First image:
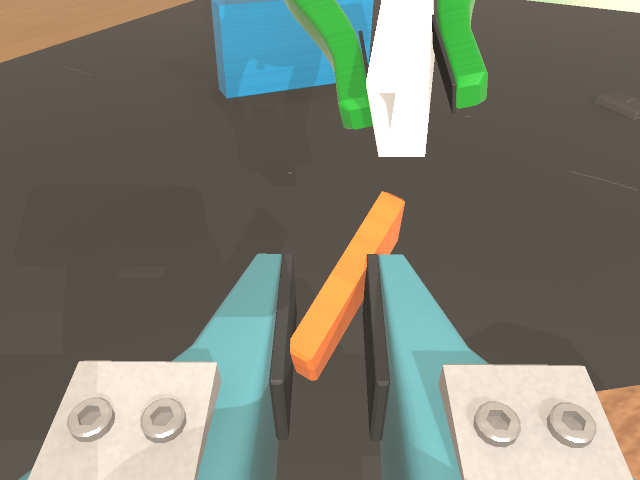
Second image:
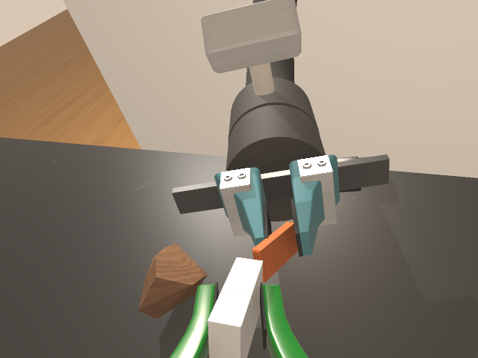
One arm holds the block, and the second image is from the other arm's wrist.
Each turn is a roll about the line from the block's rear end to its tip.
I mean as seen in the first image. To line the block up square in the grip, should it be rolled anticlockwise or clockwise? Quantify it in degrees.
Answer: clockwise, 2°
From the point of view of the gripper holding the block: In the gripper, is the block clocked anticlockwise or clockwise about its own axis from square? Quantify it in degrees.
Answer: anticlockwise, 2°
